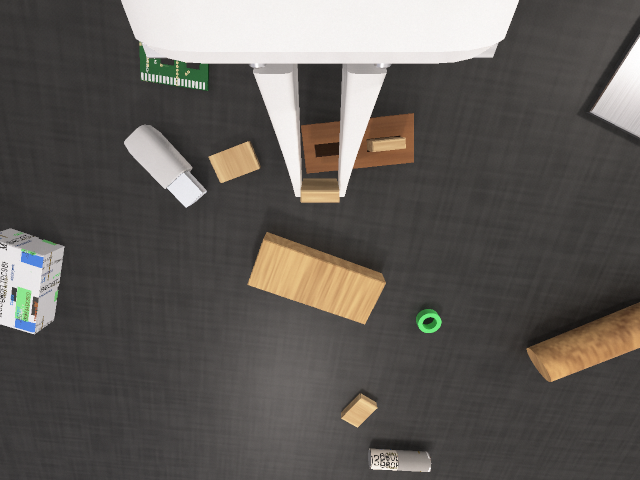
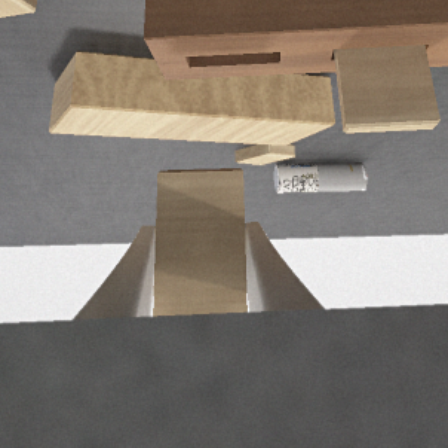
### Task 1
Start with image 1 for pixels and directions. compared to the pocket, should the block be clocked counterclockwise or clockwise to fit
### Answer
counterclockwise

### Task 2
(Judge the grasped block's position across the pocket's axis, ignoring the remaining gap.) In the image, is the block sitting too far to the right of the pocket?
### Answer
No

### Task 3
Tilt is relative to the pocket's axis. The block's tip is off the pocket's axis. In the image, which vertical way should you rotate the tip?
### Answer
Down

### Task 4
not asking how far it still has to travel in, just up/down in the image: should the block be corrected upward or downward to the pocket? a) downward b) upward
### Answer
b

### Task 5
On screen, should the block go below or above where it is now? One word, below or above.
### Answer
above
